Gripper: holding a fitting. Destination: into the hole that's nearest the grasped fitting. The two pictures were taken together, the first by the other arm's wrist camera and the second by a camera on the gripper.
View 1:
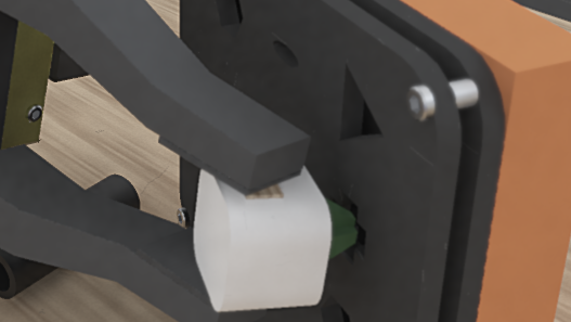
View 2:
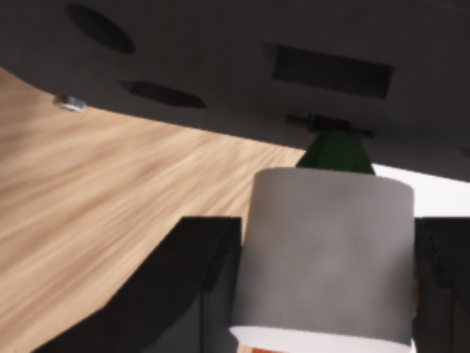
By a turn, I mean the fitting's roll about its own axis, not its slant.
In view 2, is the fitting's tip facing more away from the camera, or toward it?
Away

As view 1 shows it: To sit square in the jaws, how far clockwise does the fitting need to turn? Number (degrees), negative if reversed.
-1
